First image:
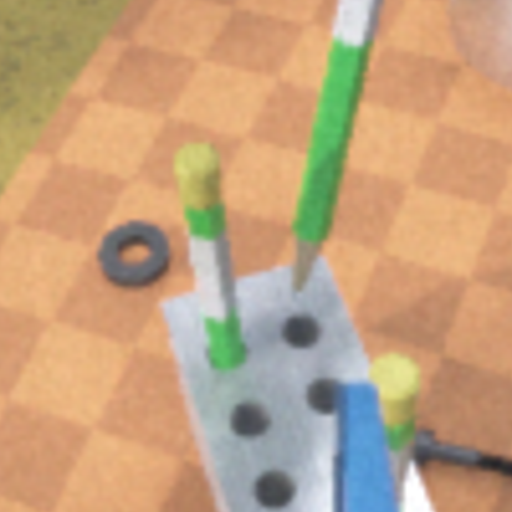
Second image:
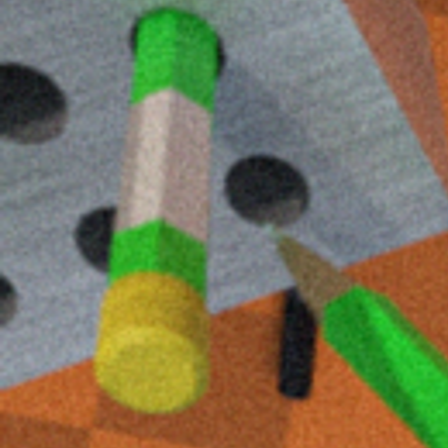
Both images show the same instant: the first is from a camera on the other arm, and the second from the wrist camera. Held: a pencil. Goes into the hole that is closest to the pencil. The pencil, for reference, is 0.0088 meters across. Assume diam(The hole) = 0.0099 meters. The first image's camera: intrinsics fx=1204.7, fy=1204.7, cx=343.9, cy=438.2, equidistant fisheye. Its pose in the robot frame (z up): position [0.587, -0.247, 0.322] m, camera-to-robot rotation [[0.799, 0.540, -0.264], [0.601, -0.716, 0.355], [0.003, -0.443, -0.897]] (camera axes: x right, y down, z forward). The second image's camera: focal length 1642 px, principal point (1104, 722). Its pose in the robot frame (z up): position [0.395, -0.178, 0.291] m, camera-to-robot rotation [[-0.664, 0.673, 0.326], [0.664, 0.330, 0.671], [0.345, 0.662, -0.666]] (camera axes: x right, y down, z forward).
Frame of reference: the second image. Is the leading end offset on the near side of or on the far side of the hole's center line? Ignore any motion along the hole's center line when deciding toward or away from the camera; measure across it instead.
Near side

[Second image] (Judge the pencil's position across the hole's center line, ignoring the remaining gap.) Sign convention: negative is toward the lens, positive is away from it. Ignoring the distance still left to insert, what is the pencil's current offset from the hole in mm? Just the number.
-1.3

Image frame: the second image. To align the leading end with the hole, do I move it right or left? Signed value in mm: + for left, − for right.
-0.3

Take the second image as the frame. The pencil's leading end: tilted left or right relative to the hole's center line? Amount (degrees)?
Left, 29°

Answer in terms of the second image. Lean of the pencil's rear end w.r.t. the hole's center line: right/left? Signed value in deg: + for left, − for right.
-29

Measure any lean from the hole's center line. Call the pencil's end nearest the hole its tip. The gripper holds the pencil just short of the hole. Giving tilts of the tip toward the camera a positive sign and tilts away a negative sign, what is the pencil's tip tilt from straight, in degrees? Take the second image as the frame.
+8°

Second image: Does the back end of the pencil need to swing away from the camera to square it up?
No
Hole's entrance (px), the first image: (301, 331)
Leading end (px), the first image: (294, 306)
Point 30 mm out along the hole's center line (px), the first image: (297, 260)
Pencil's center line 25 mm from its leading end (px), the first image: (315, 211)
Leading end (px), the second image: (264, 223)
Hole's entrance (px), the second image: (267, 191)
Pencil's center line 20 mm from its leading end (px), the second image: (357, 320)
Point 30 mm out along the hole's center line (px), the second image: (268, 308)
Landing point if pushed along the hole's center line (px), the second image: (264, 182)
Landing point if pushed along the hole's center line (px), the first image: (296, 331)
